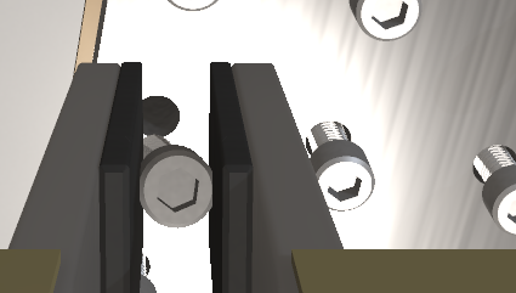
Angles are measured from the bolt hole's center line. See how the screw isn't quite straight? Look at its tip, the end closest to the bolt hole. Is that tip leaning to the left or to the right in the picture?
Left

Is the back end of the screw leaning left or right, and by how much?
Right, 4.7°

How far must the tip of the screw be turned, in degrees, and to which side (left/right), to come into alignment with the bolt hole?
4.7 degrees, right

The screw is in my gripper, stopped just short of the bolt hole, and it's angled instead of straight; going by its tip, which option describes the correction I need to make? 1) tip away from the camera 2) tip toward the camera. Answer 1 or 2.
2

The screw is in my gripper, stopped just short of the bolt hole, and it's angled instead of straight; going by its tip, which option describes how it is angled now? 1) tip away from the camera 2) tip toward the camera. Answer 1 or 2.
1
